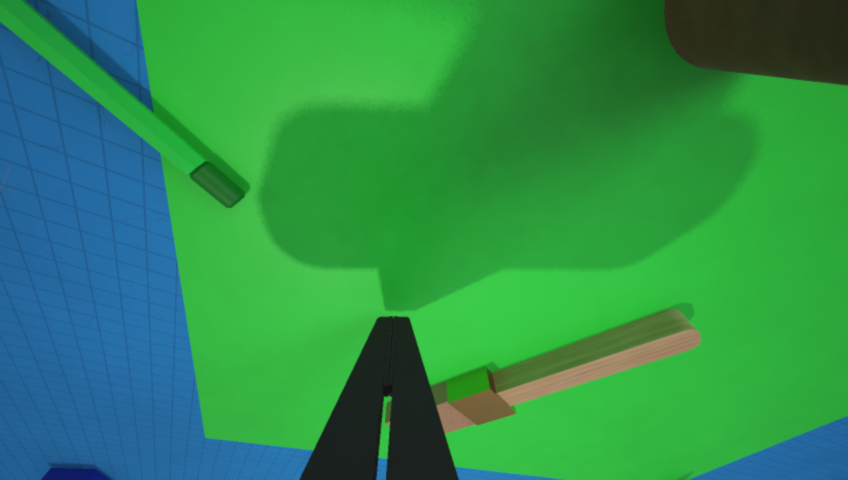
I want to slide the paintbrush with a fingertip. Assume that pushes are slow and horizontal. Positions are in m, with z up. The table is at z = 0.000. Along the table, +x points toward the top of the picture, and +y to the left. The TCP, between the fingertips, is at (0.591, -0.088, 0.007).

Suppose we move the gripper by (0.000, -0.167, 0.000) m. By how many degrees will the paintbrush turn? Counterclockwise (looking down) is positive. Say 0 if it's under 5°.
0
